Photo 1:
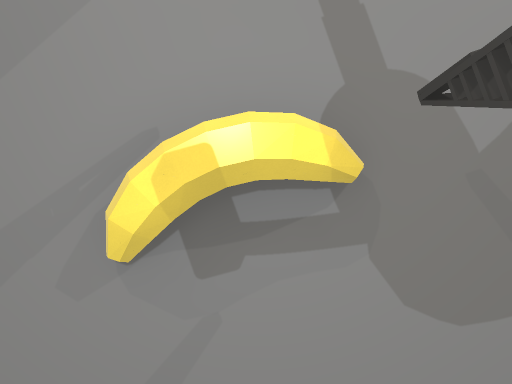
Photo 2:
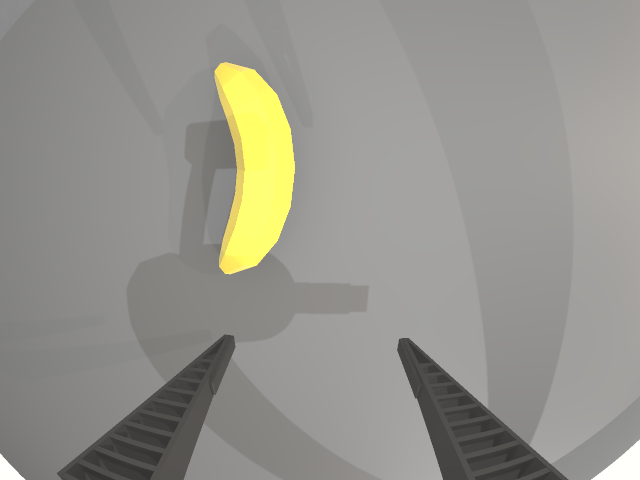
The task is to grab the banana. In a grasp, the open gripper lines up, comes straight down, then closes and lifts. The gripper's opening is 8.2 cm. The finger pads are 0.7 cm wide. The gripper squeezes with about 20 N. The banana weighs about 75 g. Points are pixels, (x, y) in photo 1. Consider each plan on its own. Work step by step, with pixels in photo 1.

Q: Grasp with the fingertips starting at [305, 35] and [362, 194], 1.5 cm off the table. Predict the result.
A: Way in: clear.
The fingers overlap it by 0.6 cm from their tips.
They meet a corner or a slope.
That's too steep for friction to hold.
Answer: It slips out as the fingers close.

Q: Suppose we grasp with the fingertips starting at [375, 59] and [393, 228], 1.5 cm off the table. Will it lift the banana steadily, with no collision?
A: Way in: clear.
Between the pads: nothing. They close 1.3 cm to the side of it.
Answer: No.
